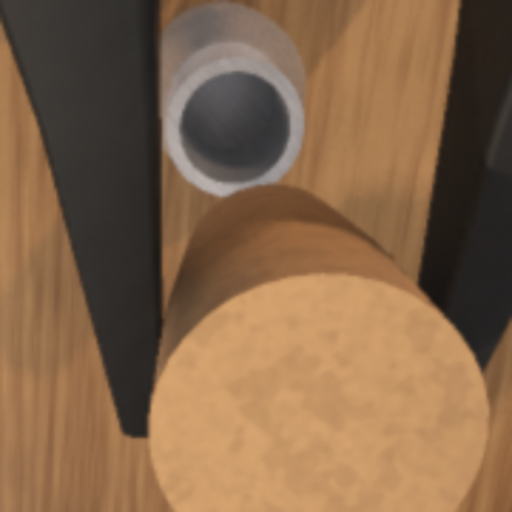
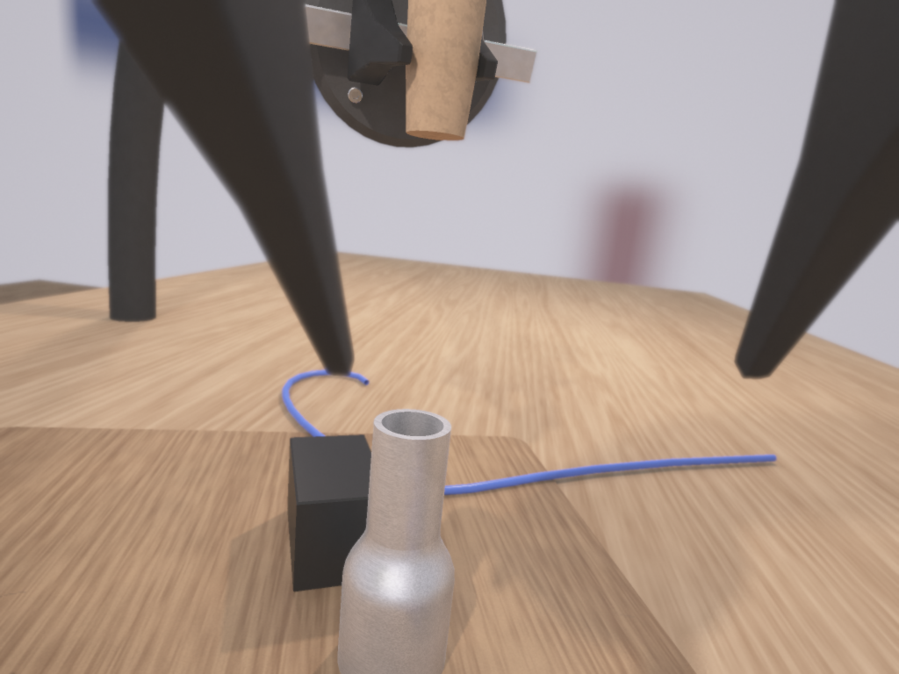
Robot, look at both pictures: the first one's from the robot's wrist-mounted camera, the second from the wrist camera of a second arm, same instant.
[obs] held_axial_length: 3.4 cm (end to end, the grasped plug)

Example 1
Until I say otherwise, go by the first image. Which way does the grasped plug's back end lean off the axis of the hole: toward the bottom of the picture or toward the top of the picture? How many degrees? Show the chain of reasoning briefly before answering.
Tip at (268, 268)
30 mm back along its center line: (307, 403)
If it were straight, that would be at (307, 403)
The difference has a component of 0.0 px toward the top of the picture
At about 14.52 px/mm, that's 0.0 / 14.52 = 0.0 mm
Its back end leans asin(0.0 / 30) = 0° that way
Answer: 0°
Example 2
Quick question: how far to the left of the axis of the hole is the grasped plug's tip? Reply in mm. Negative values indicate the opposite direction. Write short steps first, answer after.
Tip at (268, 268), hole at (234, 128)
Gap along the axis ≈ 82.0 mm
Pushed straight in, it lands at (228, 131)
Its miss has a component of 6.0 px left
Scale that way ≈ 5.91 px/mm
Offset = 6.0 / 5.91 = 1.0 mm
Answer: 1.0
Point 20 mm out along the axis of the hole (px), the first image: (241, 149)
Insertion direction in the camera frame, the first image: [0.06, -0.38, 0.92]
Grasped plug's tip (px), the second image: (435, 135)
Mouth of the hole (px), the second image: (412, 423)
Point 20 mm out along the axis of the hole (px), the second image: (418, 359)
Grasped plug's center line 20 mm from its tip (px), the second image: (442, 53)
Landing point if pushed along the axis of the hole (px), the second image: (409, 423)
